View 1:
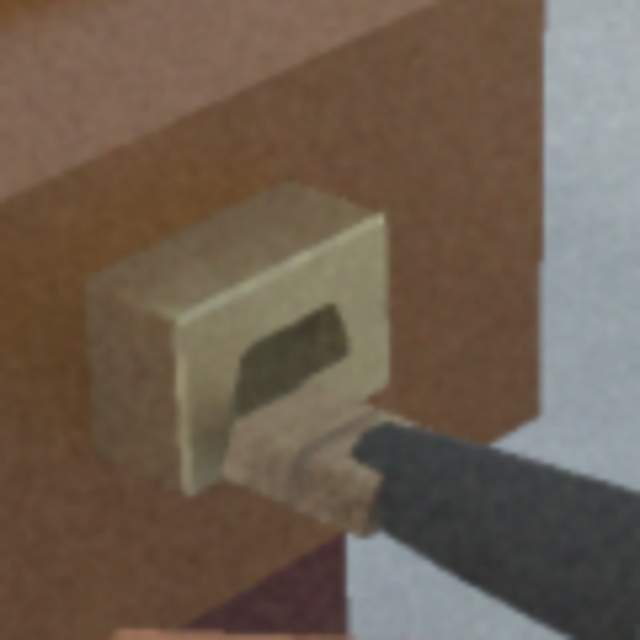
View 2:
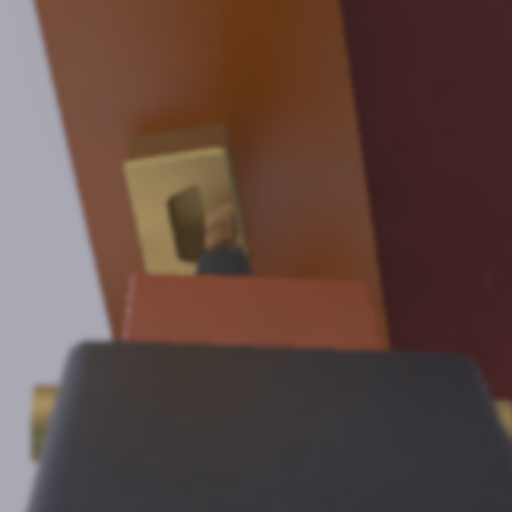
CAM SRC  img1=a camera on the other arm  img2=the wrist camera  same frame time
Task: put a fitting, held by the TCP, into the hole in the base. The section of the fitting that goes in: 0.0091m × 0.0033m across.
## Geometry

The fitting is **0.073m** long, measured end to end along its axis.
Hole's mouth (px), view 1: (290, 355)
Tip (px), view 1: (273, 426)
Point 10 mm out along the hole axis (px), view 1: (425, 412)
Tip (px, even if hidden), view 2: (224, 240)
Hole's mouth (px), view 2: (189, 227)
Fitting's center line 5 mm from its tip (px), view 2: (224, 258)
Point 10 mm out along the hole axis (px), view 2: (186, 268)
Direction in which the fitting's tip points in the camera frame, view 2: [-0.03, -0.45, 0.89]
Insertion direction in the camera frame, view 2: [-0.02, -0.50, 0.87]
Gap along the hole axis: 0.3 mm
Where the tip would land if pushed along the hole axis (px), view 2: (224, 239)
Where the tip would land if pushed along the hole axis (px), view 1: (268, 424)
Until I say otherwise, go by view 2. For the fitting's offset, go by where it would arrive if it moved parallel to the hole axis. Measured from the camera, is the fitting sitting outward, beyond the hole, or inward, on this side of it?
Outward
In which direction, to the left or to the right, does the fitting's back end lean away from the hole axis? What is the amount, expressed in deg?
1° right
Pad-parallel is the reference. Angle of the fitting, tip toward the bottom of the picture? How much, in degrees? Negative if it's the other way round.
0
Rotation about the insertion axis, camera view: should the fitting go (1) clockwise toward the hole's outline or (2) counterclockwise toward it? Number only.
2
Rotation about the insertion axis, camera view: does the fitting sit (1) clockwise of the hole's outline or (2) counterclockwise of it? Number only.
1
